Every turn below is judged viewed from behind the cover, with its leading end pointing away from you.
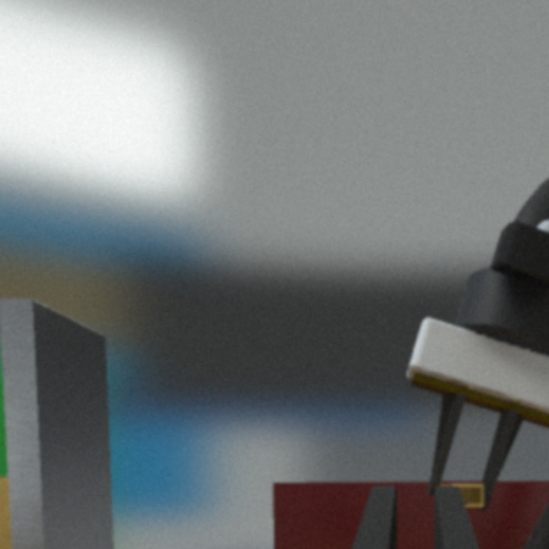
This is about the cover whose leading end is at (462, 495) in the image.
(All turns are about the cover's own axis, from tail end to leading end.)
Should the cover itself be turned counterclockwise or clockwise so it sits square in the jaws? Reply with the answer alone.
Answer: Counterclockwise
